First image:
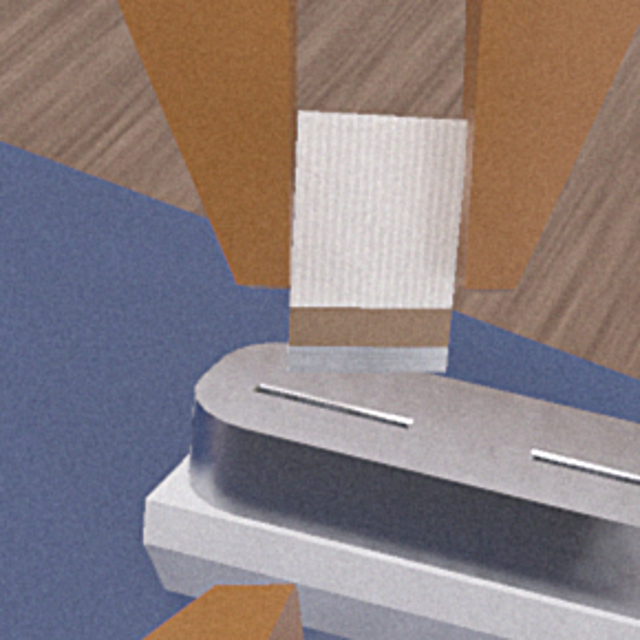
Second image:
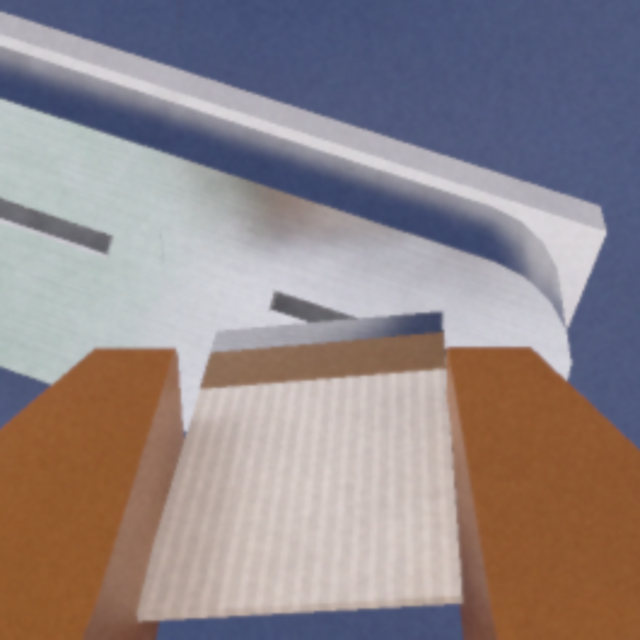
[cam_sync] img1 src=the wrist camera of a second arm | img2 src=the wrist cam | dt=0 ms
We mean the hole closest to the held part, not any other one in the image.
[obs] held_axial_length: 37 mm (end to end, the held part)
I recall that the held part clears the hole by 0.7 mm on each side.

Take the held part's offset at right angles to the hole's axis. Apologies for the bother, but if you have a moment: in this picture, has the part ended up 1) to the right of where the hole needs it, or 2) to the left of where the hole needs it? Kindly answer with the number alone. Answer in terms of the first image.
1
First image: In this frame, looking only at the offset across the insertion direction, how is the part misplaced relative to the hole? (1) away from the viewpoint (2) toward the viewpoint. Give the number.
2
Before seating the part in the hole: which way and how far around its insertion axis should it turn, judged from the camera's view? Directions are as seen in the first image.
clockwise 24°
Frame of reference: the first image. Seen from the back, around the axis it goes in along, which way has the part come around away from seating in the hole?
Counterclockwise
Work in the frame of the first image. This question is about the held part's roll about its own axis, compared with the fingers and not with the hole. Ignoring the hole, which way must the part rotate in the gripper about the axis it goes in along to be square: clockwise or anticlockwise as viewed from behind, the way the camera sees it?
clockwise
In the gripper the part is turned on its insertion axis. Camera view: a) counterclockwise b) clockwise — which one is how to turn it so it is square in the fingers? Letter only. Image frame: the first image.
b
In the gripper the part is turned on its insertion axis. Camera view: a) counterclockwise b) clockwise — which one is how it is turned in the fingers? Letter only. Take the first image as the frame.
a
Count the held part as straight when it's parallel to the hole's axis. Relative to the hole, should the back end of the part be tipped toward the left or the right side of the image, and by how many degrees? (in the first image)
Toward the right side, 4 degrees
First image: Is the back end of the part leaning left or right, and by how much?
Left, 4°
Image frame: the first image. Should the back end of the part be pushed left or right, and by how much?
Right, 4°
